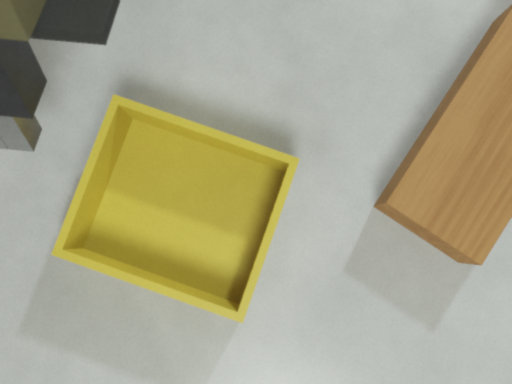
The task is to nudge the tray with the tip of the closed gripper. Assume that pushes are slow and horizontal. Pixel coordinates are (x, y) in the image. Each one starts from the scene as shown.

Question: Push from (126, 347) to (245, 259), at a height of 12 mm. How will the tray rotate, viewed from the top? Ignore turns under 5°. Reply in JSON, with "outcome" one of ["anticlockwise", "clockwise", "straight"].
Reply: {"outcome": "anticlockwise"}

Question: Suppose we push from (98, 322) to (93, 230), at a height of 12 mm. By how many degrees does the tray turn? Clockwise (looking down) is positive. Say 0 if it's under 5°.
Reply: 28

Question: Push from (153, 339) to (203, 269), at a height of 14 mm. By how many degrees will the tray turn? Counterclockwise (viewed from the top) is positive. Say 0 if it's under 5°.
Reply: 18

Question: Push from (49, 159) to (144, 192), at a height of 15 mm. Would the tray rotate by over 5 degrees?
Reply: No

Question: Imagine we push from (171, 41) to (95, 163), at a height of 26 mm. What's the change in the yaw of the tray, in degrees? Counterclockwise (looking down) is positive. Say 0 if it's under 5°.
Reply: 28

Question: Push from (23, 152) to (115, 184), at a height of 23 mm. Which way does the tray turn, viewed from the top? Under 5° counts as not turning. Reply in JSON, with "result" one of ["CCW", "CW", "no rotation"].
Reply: {"result": "no rotation"}
